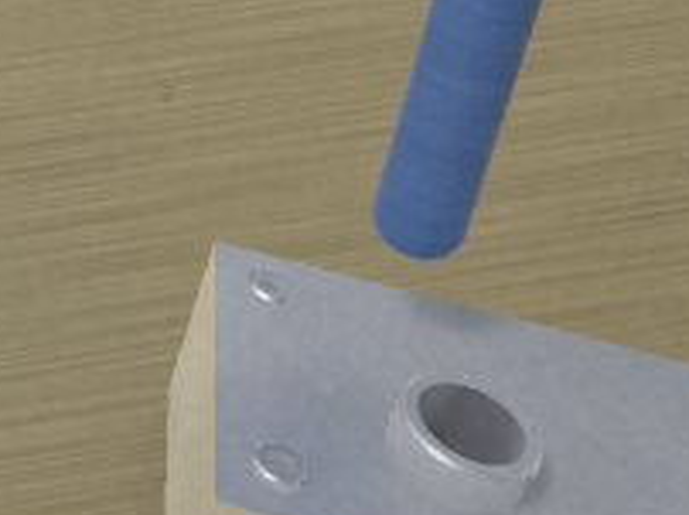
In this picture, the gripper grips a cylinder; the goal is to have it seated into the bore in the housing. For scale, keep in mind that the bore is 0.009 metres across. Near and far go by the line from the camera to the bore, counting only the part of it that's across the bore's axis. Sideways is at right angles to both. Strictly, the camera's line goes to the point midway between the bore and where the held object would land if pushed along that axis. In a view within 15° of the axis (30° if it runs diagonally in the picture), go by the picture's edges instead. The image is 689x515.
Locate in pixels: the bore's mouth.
(470, 423)
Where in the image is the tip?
(409, 249)
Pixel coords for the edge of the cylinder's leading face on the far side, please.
(414, 240)
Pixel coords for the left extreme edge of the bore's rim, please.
(419, 396)
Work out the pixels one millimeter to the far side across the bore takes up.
7.5
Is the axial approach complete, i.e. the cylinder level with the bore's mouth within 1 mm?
No
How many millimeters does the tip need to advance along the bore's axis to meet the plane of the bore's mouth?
7.1 mm
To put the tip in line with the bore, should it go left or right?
Right
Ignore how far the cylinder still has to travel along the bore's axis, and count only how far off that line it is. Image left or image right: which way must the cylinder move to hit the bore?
Image right
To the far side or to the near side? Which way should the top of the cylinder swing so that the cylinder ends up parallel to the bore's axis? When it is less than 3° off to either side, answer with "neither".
Near side
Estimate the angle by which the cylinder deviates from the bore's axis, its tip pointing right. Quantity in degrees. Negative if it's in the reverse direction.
4
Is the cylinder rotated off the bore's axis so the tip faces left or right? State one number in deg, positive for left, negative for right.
-4
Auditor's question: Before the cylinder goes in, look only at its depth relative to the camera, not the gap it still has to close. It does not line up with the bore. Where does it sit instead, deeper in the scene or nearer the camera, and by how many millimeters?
Deeper in the scene, 11.0 mm
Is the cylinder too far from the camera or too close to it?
Too far from the camera, by 11.0 mm.
